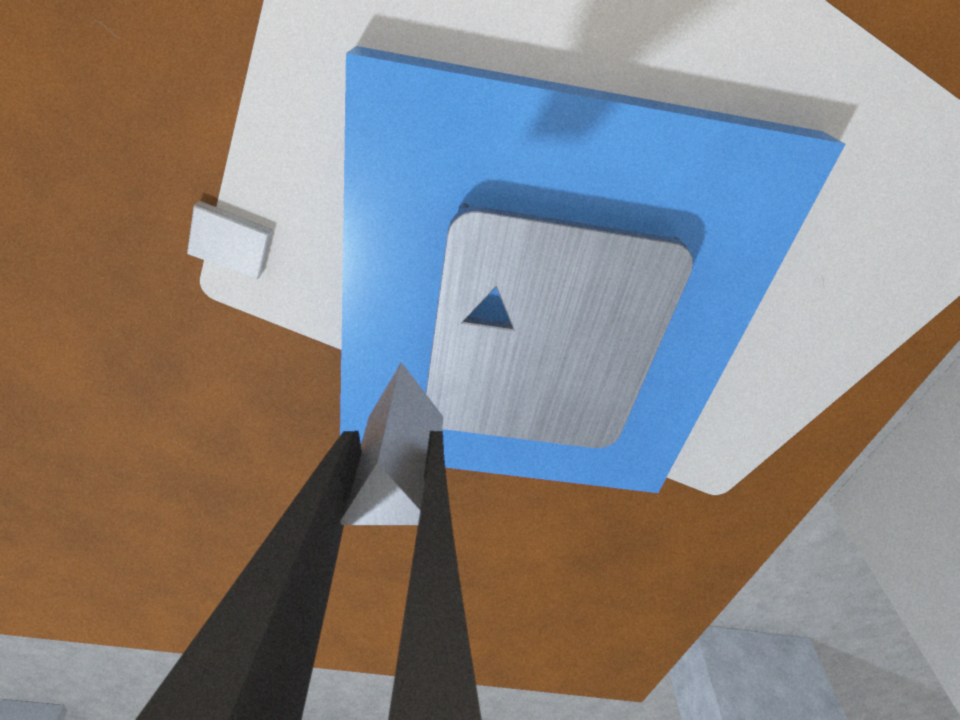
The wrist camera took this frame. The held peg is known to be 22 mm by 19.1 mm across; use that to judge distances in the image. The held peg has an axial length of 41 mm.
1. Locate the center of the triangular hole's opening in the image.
x=490, y=313

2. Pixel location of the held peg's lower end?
x=404, y=399

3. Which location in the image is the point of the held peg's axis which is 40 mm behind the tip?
x=383, y=502

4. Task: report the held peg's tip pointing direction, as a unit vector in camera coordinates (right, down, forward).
[0.00, -0.53, 0.85]

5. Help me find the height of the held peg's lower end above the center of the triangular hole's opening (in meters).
0.0818 m

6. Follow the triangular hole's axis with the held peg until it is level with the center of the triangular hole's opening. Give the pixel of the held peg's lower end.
x=429, y=267

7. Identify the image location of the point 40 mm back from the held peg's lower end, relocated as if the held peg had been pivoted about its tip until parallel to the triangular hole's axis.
x=383, y=512

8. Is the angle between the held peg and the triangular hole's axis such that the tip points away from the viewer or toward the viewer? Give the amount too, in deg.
away, 5°

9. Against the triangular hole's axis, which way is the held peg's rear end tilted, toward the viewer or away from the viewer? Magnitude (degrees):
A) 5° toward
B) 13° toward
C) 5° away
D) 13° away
A

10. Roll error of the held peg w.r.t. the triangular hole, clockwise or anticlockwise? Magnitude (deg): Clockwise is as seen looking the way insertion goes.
anticlockwise, 9°

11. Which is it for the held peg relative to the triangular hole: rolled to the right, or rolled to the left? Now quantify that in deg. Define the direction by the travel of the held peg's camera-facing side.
left, 9°

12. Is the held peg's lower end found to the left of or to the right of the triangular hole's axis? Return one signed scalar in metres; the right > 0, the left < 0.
-0.0272

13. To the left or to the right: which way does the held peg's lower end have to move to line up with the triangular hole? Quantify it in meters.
right, 0.0272 m

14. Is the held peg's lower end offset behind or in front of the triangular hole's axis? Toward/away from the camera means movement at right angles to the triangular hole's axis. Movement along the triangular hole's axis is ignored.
in front
